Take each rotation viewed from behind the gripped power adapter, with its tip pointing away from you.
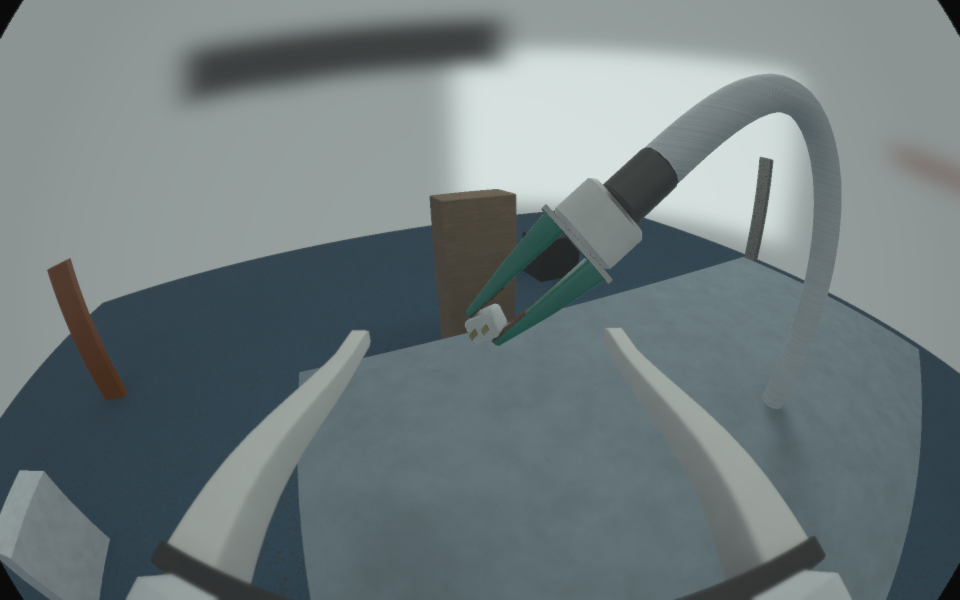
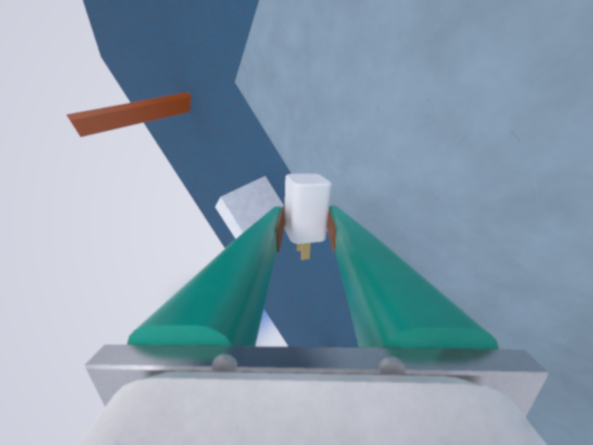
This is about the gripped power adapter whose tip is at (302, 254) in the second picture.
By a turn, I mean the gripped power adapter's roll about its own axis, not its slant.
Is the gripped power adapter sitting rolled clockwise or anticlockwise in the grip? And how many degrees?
Anticlockwise, 17°
